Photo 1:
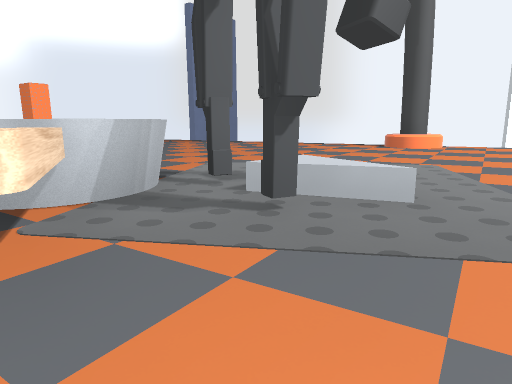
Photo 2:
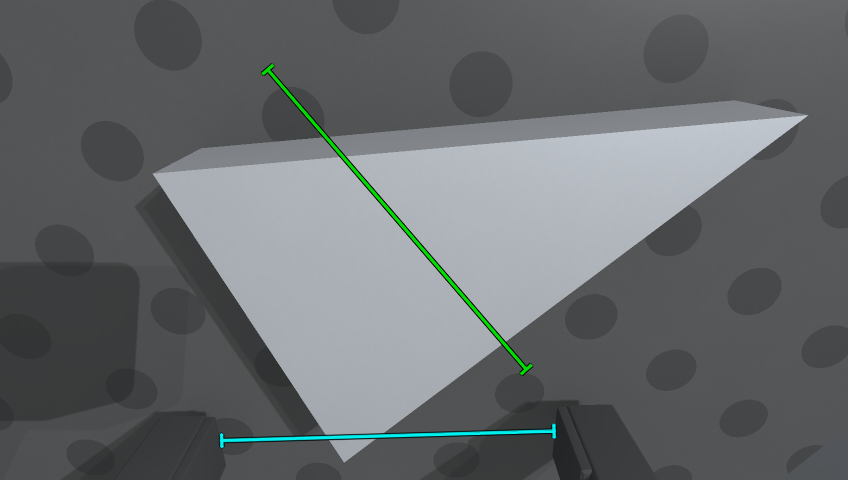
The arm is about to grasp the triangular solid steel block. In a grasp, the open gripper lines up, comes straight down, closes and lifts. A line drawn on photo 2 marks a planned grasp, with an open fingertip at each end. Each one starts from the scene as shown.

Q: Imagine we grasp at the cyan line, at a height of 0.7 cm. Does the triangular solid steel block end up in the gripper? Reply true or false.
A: false

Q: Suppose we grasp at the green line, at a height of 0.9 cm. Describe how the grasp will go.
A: It's held firmly, and lifts cleanly.
